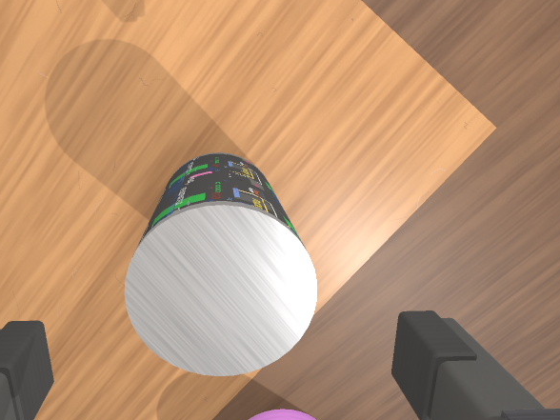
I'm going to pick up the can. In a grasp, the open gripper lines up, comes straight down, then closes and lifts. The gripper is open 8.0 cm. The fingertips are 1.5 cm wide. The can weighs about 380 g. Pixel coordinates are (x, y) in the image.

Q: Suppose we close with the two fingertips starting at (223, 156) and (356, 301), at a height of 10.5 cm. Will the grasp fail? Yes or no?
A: Yes
